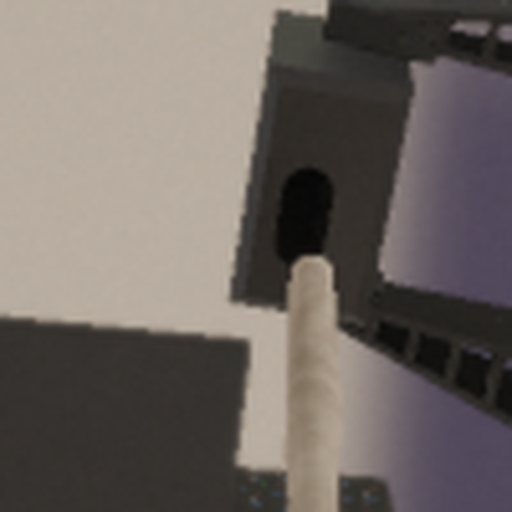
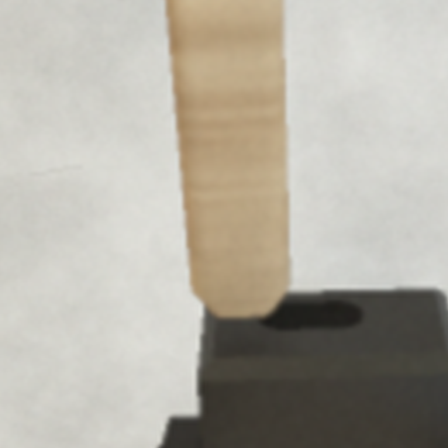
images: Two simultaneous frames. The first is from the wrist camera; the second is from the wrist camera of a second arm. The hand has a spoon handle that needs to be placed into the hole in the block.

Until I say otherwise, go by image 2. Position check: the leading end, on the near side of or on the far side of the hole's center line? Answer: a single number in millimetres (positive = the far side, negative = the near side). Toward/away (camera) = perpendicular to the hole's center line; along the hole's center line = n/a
-2.4
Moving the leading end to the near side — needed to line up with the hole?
No
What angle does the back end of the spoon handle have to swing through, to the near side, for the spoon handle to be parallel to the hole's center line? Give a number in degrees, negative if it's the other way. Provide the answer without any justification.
-1
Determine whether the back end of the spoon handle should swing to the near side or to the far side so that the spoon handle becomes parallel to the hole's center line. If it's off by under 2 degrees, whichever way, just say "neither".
neither
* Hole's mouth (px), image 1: (303, 218)
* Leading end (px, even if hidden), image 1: (309, 289)
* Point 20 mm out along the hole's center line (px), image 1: (300, 269)
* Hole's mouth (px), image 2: (310, 315)
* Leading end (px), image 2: (242, 309)
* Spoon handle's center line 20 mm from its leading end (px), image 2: (235, 180)
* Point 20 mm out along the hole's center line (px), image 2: (309, 189)
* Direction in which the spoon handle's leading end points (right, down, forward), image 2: [0.00, 0.82, 0.57]
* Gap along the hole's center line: 2.9 mm
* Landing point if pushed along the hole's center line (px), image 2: (243, 326)
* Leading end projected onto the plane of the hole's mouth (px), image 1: (309, 282)
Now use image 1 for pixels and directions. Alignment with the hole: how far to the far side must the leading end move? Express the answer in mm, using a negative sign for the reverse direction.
-9.8
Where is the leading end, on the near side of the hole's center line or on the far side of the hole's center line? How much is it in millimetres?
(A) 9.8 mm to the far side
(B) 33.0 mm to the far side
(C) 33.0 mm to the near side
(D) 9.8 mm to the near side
A
